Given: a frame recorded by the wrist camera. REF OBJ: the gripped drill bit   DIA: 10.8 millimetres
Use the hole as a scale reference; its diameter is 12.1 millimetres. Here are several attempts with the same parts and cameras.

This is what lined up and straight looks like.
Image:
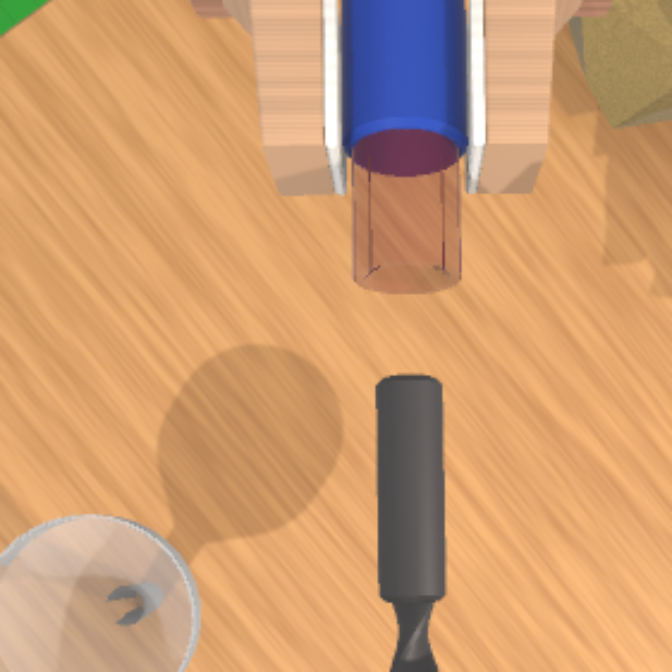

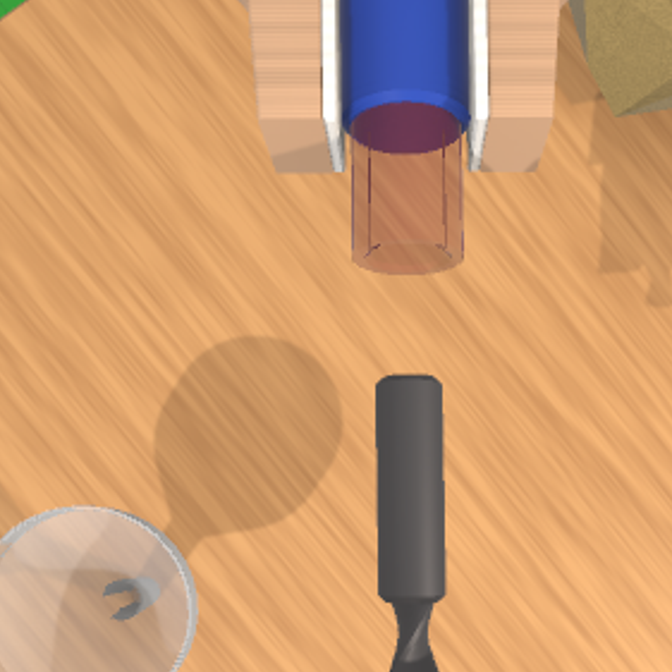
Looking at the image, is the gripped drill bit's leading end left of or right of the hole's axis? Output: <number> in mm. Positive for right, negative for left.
0
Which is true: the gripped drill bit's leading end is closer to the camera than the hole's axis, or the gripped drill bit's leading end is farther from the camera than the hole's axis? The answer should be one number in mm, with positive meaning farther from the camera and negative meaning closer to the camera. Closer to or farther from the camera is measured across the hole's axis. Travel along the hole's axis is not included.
3
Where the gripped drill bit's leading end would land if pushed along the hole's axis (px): (406, 265)
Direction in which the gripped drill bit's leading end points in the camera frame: [-0.02, -1.00, 0.04]
